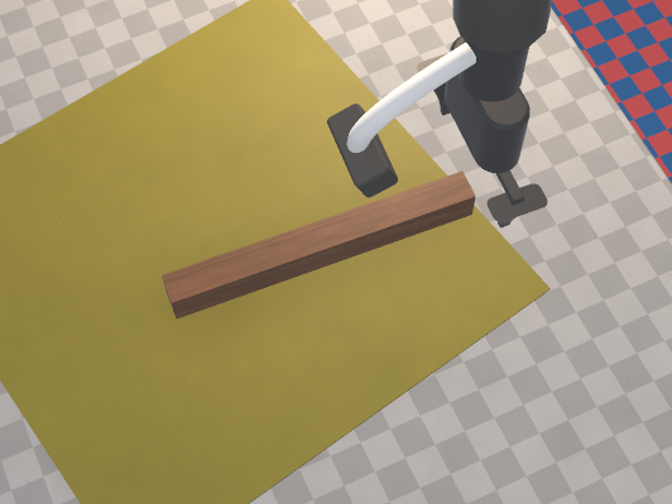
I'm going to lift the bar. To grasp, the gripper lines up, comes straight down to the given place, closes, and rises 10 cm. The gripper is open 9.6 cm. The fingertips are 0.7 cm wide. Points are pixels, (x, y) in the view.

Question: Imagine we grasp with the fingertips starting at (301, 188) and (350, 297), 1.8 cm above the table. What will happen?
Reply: It's held firmly, and lifts cleanly.
